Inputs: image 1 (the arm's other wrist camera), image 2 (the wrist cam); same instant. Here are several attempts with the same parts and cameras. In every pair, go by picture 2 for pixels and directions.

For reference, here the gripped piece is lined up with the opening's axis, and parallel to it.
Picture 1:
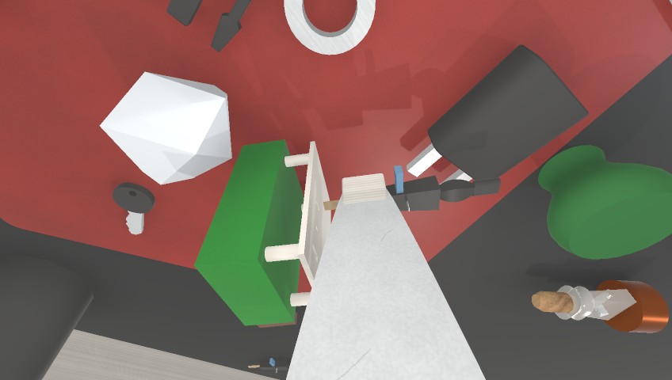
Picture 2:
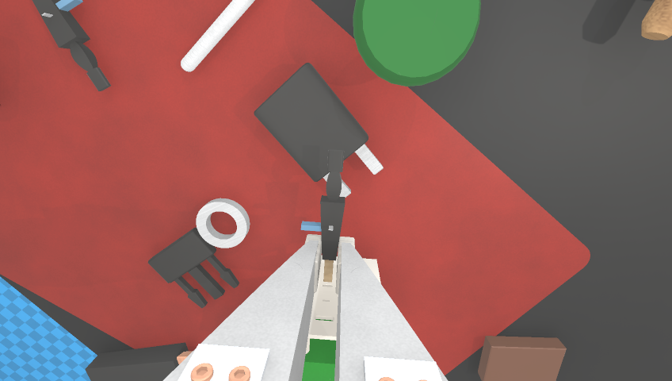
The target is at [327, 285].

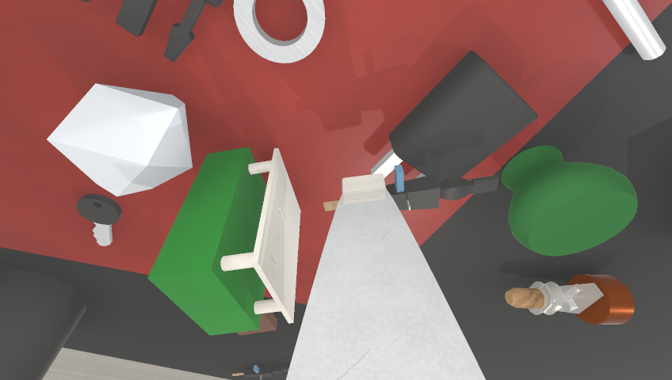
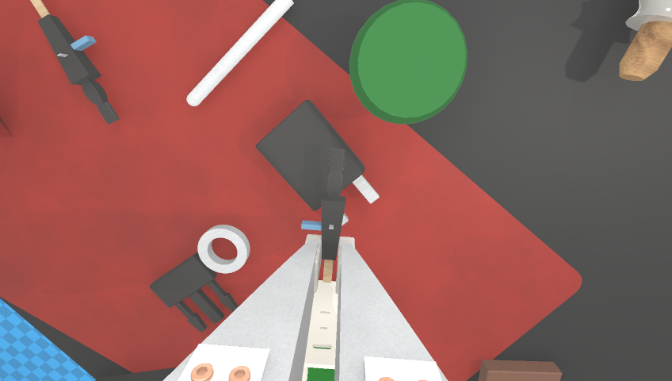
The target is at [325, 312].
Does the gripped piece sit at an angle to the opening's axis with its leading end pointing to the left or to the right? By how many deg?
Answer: Left, 0.7°

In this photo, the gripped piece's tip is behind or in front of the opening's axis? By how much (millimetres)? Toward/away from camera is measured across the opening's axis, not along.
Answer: Behind, 0.1 mm

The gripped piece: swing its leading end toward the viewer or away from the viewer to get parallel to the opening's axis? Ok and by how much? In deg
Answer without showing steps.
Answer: Toward, 0.1°
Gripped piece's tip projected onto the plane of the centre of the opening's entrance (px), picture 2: [325, 311]

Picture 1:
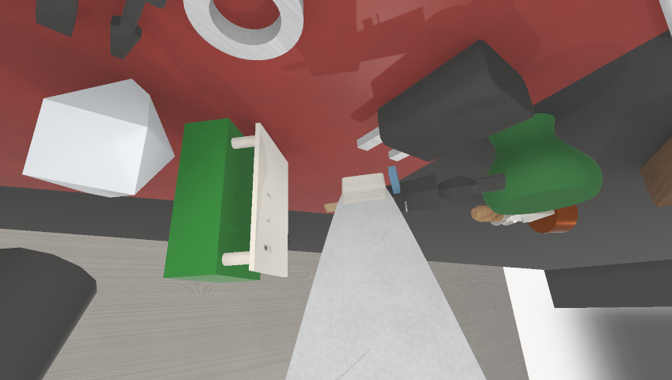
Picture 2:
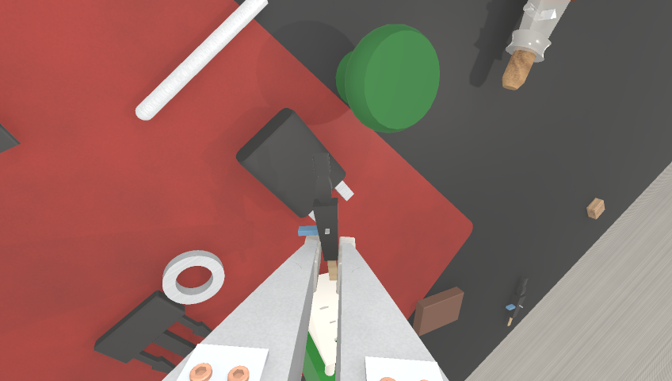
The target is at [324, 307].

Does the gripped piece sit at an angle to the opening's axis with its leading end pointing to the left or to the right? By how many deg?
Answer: Right, 9.1°

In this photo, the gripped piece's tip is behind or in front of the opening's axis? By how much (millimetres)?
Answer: In front, 7.3 mm

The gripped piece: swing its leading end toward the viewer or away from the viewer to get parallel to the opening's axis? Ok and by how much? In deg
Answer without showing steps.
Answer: Toward, 4.4°
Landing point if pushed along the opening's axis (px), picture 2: [330, 317]
